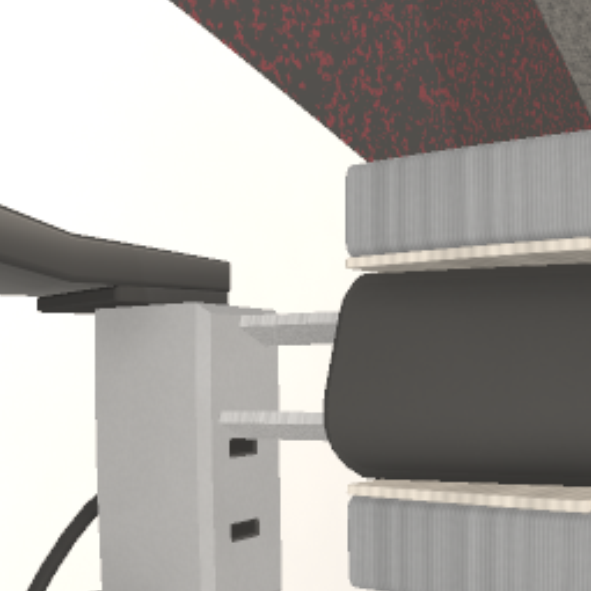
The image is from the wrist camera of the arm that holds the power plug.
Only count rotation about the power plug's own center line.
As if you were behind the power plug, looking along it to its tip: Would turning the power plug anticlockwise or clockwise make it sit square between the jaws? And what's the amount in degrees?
21.4 degrees anticlockwise
